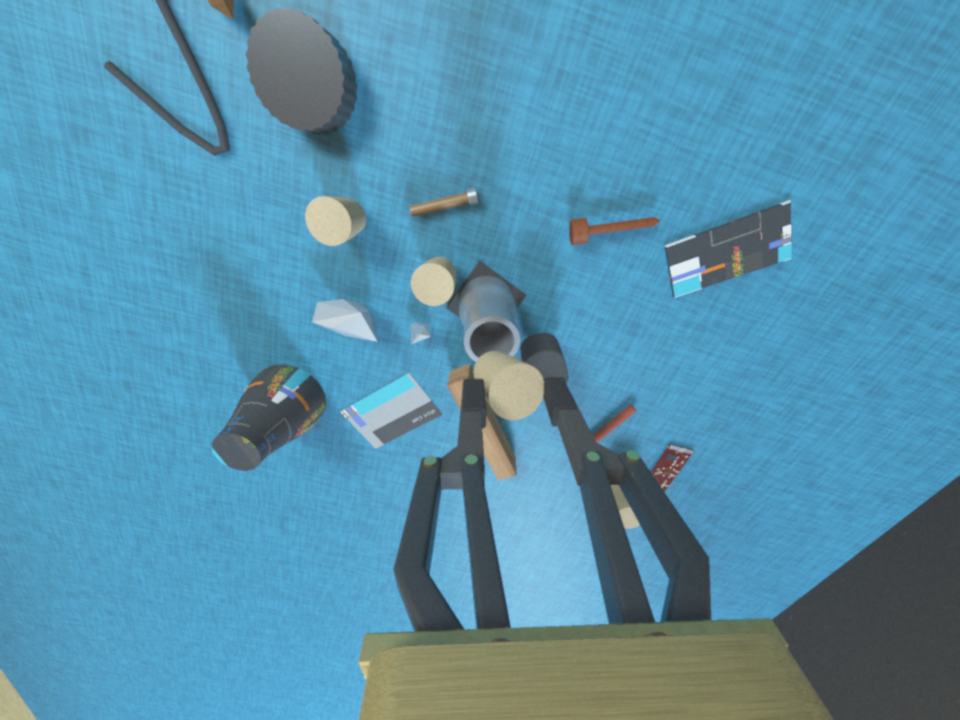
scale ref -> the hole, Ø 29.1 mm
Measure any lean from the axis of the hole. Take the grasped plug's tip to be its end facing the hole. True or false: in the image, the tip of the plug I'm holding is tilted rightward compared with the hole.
False
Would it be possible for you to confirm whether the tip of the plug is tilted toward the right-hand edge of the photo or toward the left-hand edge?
It is tilted toward the left-hand edge.
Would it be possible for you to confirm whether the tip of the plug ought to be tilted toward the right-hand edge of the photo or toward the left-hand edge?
It ought to be tilted toward the right-hand edge.
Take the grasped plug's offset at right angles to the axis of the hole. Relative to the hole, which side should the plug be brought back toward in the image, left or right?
Right
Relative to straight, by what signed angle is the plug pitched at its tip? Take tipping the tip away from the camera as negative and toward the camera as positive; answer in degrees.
-13°
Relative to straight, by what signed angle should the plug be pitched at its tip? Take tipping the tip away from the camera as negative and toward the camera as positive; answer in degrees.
+13°
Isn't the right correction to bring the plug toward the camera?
Yes
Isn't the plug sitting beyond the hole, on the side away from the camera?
Yes
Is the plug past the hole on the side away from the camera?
Yes
